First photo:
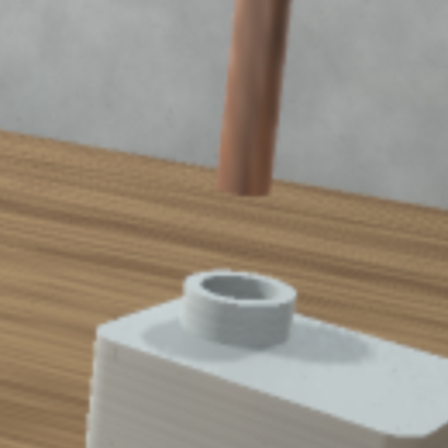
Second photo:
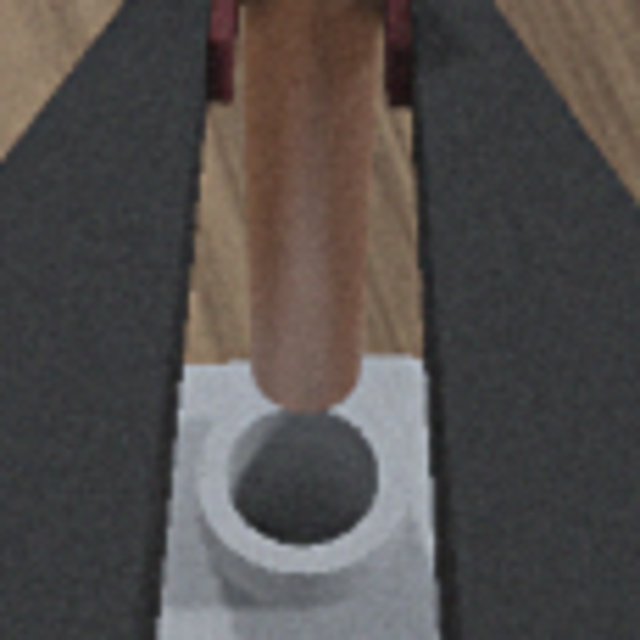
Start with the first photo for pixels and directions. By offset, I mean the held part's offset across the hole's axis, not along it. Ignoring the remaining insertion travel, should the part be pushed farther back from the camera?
No.
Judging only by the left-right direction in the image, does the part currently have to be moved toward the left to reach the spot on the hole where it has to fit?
No
